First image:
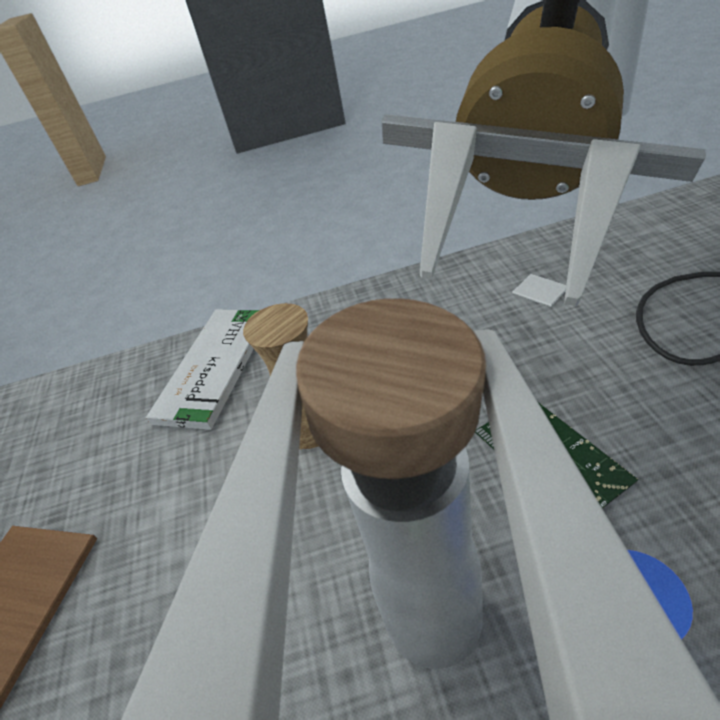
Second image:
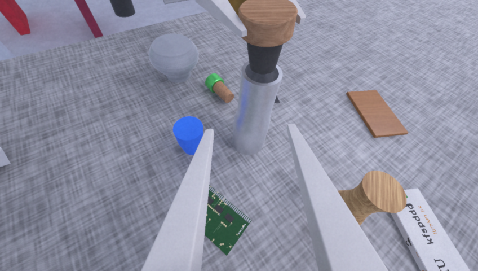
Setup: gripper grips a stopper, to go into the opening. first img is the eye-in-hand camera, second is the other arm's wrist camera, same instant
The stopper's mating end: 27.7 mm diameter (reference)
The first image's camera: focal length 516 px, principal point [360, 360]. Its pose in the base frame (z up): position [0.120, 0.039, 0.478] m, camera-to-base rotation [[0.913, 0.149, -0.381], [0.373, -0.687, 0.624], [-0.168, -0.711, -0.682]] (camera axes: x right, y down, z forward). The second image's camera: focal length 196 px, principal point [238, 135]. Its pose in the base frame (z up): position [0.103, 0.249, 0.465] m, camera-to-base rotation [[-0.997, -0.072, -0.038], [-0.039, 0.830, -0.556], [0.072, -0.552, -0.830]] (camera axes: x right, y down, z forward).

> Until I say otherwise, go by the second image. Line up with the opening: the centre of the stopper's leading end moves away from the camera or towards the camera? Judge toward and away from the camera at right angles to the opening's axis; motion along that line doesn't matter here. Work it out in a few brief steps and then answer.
The second image: tip at [262, 65], opening at [262, 71]
The first image: tip at [396, 472], opening at [403, 463]
Let g be the gap along the axis, d the offset away from the second image's camera, and s the offset to the right in the second image
s ≈ -0.6 mm
In the second image it looks 4.8 mm out along the axis: 0.79 g + 0.61 d = 4.8
In the first image it looks -2.0 mm out along the axis: 0.57 g - 0.66 d + 0.49 s = -2.0
Solving: g = 2.4 mm, d = 4.7 mm
Final answer: towards
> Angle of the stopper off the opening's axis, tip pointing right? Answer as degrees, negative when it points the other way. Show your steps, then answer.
Tip at [262, 65]
30 mm back along its center line: [266, 29]
If it were straight, that would be at [269, 30]
The difference has a component of 3.8 px left
At about 1.4 px/mm, that's 3.8 / 1.4 = 2.7 mm
Its tail end leans asin(2.7 / 30) = 5° that way, so its tip points right
Final answer: 5
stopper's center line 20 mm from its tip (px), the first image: [393, 427]
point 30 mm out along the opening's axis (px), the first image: [389, 389]
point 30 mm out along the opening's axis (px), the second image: [269, 37]
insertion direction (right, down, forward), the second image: [-0.07, 0.55, 0.83]
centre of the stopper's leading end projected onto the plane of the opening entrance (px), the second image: [262, 68]
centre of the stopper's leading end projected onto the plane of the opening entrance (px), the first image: [397, 477]
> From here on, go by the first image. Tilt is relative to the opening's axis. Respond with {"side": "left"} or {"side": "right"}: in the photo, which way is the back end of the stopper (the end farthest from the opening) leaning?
{"side": "right"}
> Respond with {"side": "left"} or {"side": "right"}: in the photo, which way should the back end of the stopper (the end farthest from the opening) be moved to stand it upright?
{"side": "left"}
